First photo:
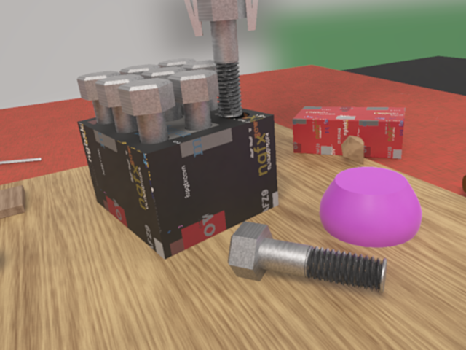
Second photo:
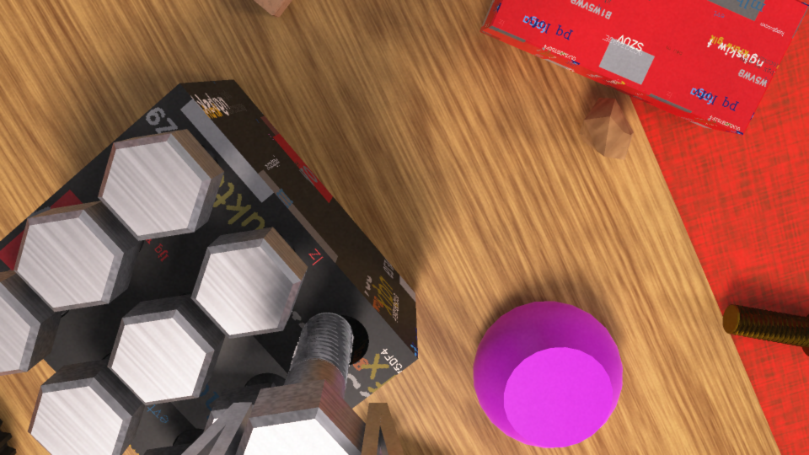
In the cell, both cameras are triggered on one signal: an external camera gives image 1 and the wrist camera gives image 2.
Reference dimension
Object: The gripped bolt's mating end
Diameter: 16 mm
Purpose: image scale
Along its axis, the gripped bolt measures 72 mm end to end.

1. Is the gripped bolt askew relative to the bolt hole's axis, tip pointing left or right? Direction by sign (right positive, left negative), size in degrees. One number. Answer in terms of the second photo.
-1

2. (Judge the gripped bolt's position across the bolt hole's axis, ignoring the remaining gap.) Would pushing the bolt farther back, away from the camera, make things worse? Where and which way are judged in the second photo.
No

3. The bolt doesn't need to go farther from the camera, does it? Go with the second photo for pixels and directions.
Yes, it does.
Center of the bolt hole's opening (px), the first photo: [237, 115]
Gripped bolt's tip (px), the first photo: [230, 114]
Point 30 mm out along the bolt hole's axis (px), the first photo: [232, 67]
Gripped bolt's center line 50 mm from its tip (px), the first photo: [224, 33]
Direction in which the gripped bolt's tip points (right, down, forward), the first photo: [0.07, 0.91, 0.40]
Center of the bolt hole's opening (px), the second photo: [341, 340]
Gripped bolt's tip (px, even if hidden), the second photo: [327, 335]
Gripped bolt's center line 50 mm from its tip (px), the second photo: [307, 417]
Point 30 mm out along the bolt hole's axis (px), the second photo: [331, 384]
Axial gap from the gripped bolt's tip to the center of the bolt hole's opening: 0.3 mm
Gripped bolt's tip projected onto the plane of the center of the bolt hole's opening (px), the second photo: [327, 334]
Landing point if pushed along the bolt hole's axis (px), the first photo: [230, 115]
